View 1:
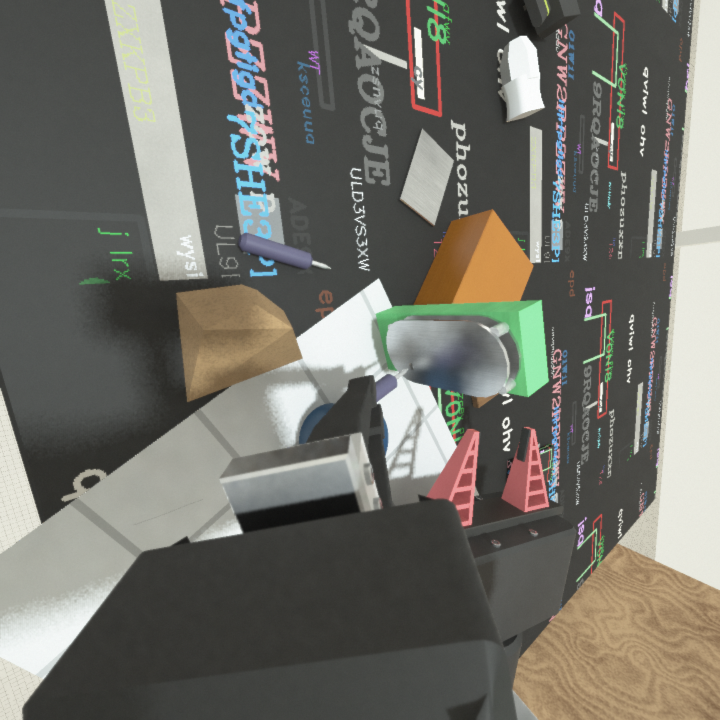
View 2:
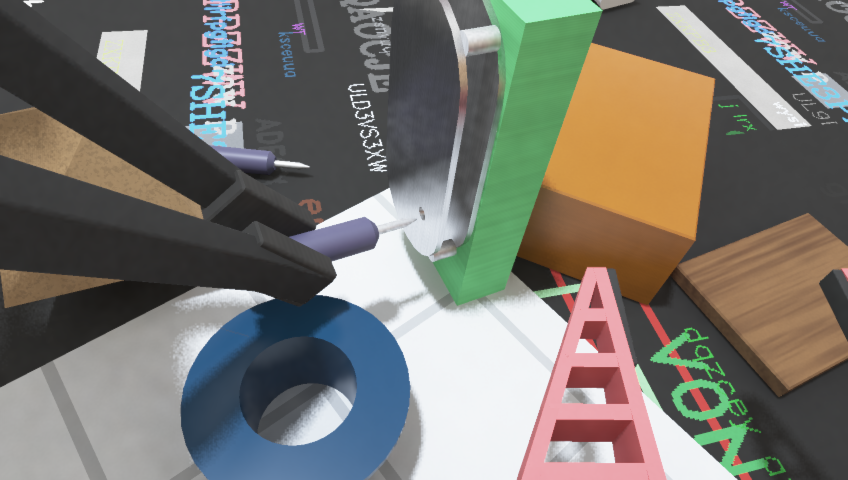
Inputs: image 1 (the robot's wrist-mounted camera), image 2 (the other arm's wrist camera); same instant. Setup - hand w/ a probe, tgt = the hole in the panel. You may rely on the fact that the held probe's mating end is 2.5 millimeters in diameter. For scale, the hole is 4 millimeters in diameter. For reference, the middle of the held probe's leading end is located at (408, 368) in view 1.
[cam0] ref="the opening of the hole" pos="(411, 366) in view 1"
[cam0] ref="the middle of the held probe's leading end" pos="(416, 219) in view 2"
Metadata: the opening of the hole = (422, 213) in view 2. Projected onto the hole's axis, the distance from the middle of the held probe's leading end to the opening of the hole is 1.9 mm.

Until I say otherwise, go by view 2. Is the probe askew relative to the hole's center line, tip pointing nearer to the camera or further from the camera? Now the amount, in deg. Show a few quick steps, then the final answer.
Tip at (416, 219)
20 mm back along its center line: (350, 238)
If it were straight, that would be at (347, 238)
The difference has a component of 2.0 px nearer to the camera
At about 0.75 px/mm, that's 2.0 / 0.75 = 2.7 mm
Its rear end leans asin(2.7 / 20) = 8° that way, so its tip points further from the camera
So: 8° further

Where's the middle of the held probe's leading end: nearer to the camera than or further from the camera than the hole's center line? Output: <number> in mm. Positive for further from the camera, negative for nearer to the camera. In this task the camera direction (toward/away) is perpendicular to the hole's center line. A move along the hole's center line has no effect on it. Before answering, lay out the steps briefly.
View 2: tip at (416, 219), hole at (422, 213)
View 1: tip at (408, 368), hole at (411, 366)
Let g be the gap along the axis, d the offset away from view 2's camera, and s the offset downward in view 2
s ≈ 1.0 mm
In view 2 it looks 1.8 mm out along the axis: 0.94 g + 0.33 d = 1.8
In view 1 it looks 0.3 mm across the axis (down is positive): -0.89 d + 0.45 s = 0.3
Solving: g = 1.9 mm, d = 0.2 mm
So: 0.2
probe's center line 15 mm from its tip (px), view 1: (390, 381)
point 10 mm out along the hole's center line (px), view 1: (398, 372)
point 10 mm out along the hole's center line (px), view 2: (388, 223)
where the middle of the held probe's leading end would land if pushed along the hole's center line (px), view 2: (422, 217)
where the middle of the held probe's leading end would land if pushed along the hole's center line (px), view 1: (410, 367)

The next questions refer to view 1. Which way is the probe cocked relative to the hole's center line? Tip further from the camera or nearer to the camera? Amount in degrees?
3° further

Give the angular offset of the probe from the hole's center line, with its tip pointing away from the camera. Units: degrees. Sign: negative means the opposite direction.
3
